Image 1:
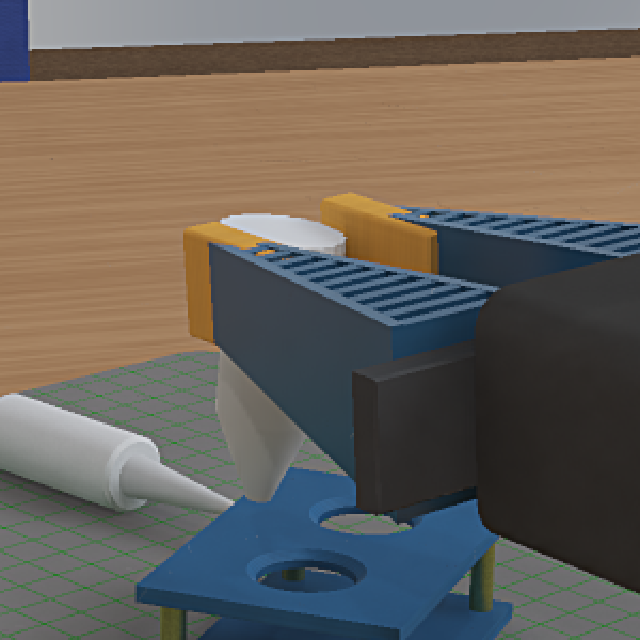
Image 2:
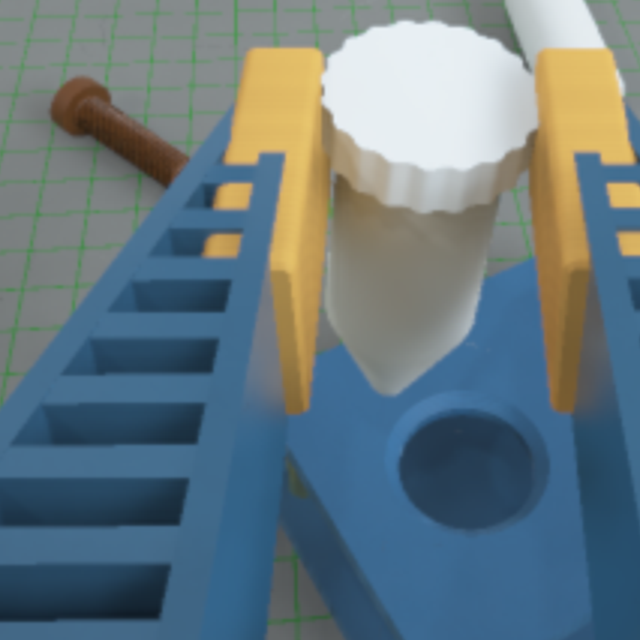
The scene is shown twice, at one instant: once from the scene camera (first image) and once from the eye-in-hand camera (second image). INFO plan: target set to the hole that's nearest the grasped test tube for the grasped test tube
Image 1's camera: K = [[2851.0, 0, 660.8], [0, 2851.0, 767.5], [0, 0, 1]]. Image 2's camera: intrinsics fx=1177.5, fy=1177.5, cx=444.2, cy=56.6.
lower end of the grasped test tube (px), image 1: (258, 497)
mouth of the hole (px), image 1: (306, 570)
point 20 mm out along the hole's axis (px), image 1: (308, 472)
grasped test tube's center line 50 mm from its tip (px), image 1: (281, 239)
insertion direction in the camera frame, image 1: [-0.07, 0.90, 0.42]
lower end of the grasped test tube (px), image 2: (388, 380)
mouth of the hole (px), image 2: (467, 459)
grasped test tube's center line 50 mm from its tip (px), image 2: (430, 101)
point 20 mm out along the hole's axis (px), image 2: (478, 370)
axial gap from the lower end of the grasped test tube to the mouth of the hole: 17 mm
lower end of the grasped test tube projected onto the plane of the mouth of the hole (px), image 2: (384, 456)
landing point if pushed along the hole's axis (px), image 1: (257, 582)

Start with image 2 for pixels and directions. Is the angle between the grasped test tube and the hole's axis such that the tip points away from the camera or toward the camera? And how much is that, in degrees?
away, 2°
